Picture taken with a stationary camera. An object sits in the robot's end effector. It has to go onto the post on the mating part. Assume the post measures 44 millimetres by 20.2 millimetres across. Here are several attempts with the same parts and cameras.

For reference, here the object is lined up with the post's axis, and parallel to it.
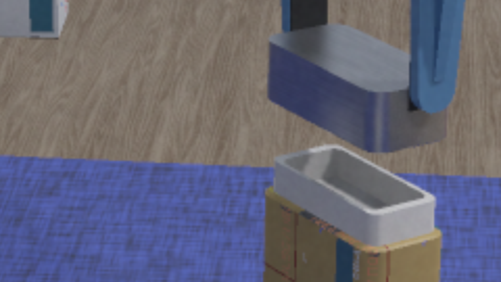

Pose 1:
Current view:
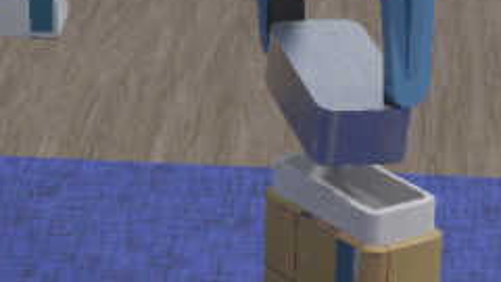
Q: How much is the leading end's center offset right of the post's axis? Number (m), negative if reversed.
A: -0.0055
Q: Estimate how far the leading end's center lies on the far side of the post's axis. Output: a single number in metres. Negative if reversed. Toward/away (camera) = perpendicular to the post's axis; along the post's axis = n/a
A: 0.0068
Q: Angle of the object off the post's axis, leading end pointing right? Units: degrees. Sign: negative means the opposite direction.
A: -5
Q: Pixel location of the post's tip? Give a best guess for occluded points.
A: (353, 178)
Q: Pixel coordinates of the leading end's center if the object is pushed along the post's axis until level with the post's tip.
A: (331, 167)

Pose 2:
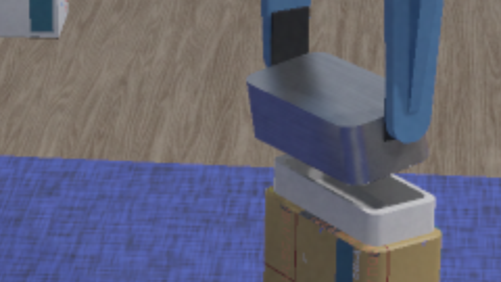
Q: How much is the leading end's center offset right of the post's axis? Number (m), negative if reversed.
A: -0.0035
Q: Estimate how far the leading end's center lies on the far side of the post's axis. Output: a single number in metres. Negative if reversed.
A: 0.0013
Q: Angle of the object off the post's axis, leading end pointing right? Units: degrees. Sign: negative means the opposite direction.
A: 9
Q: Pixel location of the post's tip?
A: (353, 178)
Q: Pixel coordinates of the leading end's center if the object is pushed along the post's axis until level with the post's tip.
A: (339, 175)

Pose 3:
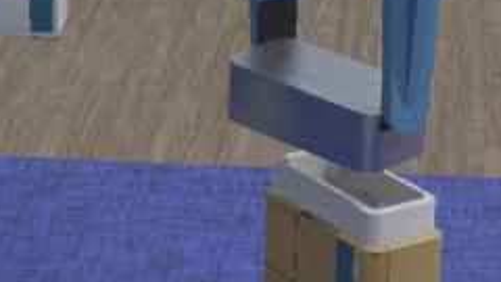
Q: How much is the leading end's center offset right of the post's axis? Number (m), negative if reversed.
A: -0.0073
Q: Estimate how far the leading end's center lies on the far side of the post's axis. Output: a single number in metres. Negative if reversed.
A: -0.0016
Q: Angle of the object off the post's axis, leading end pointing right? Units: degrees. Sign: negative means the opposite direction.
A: -2
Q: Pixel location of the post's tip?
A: (353, 178)
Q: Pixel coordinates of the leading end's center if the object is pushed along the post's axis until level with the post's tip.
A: (323, 179)

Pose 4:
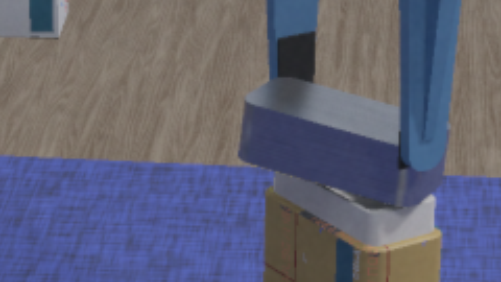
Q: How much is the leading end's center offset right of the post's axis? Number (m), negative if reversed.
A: -0.0034
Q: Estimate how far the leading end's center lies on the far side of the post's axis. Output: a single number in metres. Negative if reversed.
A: -0.0024
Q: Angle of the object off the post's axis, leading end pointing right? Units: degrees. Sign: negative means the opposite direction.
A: -6
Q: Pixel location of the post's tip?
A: (353, 178)
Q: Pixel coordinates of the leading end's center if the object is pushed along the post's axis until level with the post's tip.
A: (339, 181)
